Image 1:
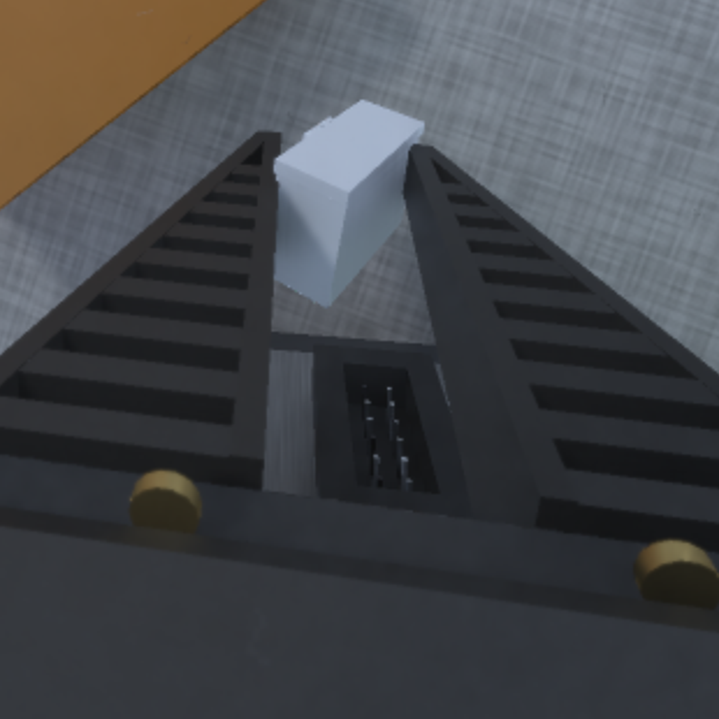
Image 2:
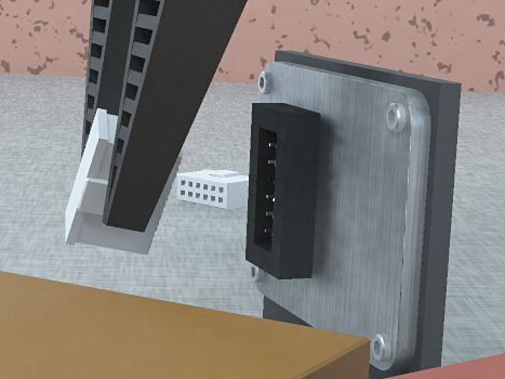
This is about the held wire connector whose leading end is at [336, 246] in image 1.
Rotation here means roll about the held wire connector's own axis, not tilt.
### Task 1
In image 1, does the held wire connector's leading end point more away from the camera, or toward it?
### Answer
away
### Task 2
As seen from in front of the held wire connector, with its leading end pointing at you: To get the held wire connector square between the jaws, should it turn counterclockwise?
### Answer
no
